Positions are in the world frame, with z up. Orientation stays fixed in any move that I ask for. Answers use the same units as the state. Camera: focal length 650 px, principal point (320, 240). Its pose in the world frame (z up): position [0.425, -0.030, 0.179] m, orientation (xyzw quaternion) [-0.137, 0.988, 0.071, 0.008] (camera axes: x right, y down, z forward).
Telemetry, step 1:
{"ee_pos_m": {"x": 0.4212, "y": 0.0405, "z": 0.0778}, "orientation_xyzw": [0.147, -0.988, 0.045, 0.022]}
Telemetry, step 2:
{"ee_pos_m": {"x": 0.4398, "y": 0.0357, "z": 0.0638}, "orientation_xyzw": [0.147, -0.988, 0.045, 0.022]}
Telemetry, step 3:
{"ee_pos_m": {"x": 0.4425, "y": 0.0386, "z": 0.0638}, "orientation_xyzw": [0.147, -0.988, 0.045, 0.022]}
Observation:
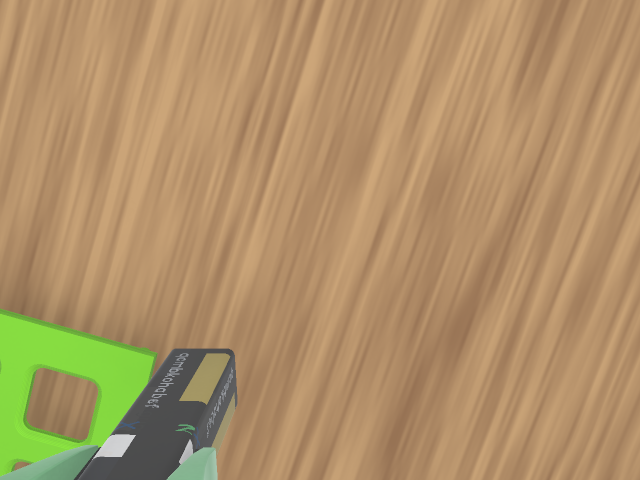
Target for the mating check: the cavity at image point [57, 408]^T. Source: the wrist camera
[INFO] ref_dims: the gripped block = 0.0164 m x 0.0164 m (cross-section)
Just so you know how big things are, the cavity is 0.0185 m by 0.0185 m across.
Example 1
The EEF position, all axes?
{"x": 0.4425, "y": 0.0386, "z": 0.0638}

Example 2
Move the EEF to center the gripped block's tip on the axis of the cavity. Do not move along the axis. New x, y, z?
{"x": 0.4800, "y": 0.0620, "z": 0.0638}

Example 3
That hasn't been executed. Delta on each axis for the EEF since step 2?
{"x": 0.0027, "y": 0.0029, "z": 0.0000}
